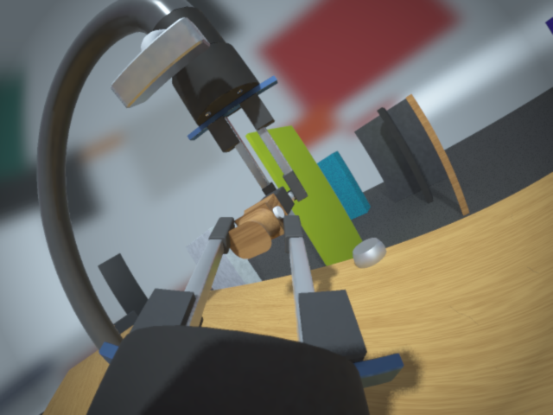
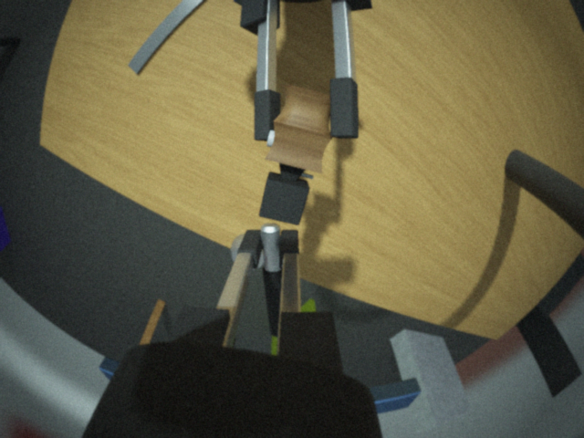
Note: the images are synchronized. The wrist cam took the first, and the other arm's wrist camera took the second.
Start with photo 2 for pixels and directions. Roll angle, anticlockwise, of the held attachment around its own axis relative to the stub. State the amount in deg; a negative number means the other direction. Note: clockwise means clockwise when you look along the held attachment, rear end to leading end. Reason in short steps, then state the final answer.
Across its leading end, its midline runs from (260, 210) to (298, 219)
Matched to the stub, that would run from (260, 210) to (298, 219)
So it's rolled about 0°
So: 0

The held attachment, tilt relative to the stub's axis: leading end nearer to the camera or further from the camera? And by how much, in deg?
Nearer, 7°

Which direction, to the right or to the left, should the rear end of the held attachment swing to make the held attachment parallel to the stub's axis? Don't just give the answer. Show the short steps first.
Leading end at (279, 214)
50 mm back along its center line: (302, 127)
If it were straight, that would be at (276, 125)
The difference has a component of 26.5 px to the right
At about 2.0 px/mm, that's 26.5 / 2.0 = 13.2 mm
Its rear end leans asin(13.2 / 50) = 15° that way, so its leading end points to the left
So: Left

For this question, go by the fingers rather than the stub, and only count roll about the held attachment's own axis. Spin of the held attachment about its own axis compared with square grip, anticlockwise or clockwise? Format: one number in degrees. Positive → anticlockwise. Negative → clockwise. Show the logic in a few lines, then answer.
Across its leading end, its midline runs from (260, 210) to (298, 219)
Square in the fingers, that would run from (264, 207) to (295, 222)
So it's rolled about 33° anticlockwise
So: 33

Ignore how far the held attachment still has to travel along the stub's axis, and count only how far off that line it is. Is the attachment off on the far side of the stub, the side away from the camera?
No
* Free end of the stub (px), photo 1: (287, 199)
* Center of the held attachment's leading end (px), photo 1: (278, 200)
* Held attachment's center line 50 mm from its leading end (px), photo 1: (258, 227)
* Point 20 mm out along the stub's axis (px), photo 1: (285, 202)
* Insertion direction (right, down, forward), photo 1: [0.15, -0.14, 0.98]
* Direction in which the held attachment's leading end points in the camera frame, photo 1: [0.28, -0.38, 0.88]
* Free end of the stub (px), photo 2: (270, 225)
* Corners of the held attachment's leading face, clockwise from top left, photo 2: (261, 204), (297, 212), (299, 226), (258, 216)
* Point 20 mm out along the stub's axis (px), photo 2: (268, 195)
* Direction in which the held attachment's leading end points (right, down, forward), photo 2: [-0.25, 0.89, 0.38]
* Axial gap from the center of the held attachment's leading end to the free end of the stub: 9.2 mm
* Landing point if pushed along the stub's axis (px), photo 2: (279, 228)
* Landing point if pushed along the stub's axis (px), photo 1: (280, 199)
